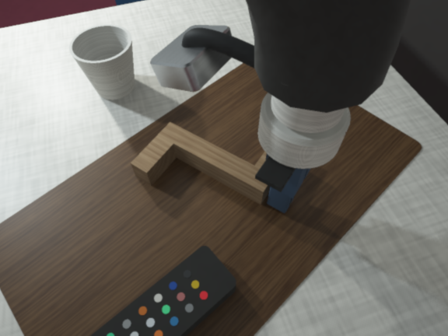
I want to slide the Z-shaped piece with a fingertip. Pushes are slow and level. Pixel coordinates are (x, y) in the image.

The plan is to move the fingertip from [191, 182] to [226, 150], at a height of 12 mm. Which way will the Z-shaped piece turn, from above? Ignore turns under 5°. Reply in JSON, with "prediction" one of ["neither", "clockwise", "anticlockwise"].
{"prediction": "neither"}
